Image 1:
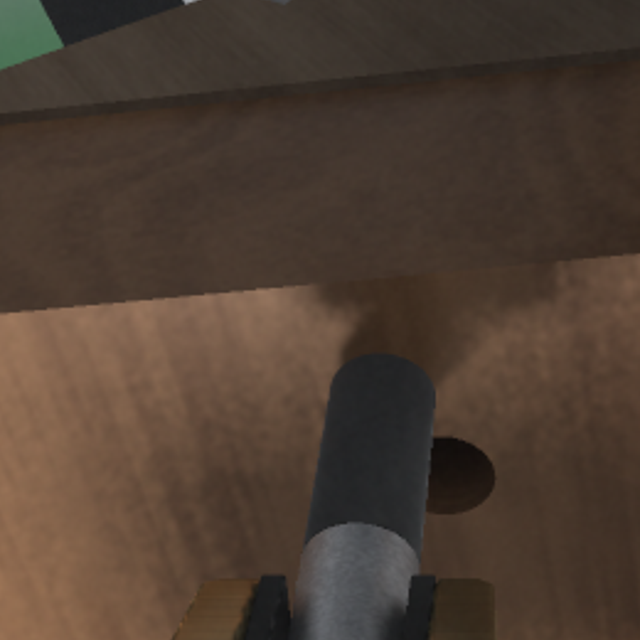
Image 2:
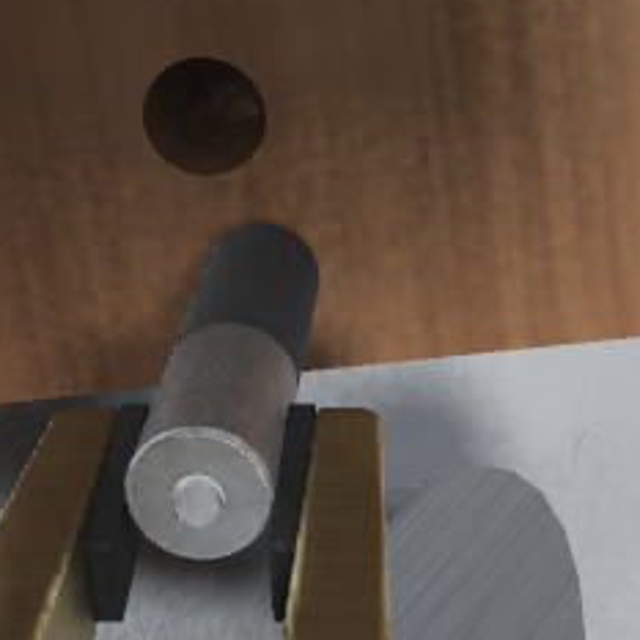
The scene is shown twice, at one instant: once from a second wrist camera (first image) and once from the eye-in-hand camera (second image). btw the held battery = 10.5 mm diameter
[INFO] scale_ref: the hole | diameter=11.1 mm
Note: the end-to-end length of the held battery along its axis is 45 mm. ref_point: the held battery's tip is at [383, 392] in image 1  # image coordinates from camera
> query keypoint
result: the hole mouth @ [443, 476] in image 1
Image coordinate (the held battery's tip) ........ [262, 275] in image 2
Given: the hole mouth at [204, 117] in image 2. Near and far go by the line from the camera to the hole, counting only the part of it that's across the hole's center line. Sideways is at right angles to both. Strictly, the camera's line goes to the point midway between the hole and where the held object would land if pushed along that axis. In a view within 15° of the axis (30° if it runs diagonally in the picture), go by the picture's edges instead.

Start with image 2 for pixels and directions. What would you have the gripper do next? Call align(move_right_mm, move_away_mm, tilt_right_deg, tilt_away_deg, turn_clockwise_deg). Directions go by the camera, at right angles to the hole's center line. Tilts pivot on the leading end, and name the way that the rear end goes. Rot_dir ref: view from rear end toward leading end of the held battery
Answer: align(-9.8, -11.2, 0, 0, 0)
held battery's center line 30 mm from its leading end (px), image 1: [354, 610]
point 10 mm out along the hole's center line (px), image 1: [437, 541]
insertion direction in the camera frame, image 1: [0.00, -0.67, 0.74]
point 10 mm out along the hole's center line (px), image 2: [189, 149]
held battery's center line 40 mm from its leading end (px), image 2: [206, 470]
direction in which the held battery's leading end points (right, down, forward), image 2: [0.00, -0.37, 0.93]
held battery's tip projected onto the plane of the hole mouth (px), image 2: [266, 262]
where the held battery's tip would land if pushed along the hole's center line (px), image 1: [386, 372]
